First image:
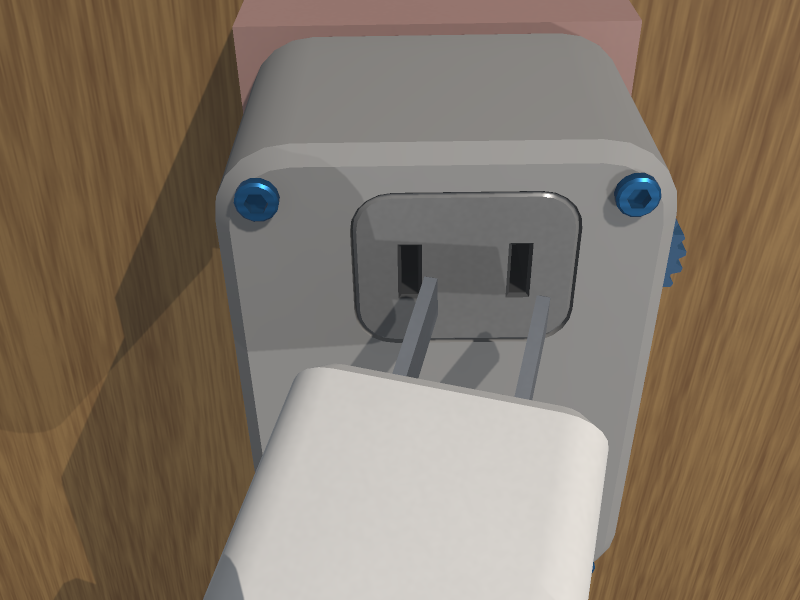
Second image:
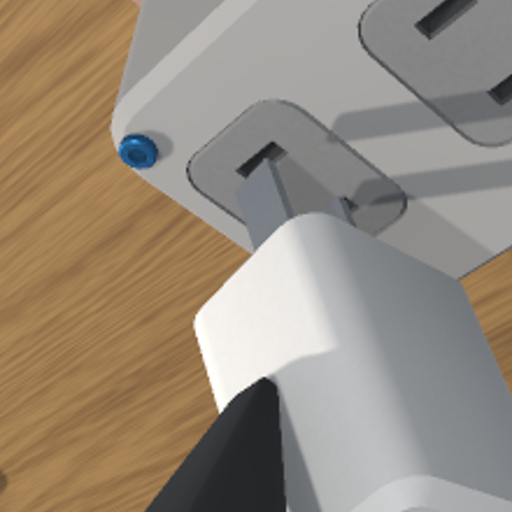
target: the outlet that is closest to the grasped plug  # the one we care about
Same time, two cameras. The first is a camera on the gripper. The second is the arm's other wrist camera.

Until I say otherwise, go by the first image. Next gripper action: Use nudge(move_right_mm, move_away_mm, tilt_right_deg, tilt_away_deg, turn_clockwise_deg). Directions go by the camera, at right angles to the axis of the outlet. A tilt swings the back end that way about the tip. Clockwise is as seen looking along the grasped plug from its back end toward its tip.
nudge(-2.1, -2.0, 17, -12, 0)
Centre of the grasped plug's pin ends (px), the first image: [486, 302]
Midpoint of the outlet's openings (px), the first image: [464, 271]
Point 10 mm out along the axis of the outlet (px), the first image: [469, 323]
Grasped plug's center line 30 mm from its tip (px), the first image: [422, 542]
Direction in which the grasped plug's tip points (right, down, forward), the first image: [0.26, -0.74, 0.62]
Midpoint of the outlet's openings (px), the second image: [298, 189]
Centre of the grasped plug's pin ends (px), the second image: [290, 193]
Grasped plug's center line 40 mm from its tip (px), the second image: [380, 436]
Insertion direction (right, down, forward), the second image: [0.05, -0.84, 0.54]
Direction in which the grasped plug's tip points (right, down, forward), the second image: [-0.30, -0.82, 0.49]
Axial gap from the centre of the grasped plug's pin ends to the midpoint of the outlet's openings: 3.9 mm
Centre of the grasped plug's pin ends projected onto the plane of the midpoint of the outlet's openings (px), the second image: [293, 173]
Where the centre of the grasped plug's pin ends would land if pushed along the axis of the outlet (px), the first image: [483, 283]
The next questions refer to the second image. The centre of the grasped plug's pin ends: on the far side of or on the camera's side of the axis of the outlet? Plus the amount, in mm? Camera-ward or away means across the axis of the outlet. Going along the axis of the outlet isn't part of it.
Camera's side, 2.7 mm
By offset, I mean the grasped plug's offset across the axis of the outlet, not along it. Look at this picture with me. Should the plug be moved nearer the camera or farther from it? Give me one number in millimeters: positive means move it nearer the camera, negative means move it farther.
-2.7 mm
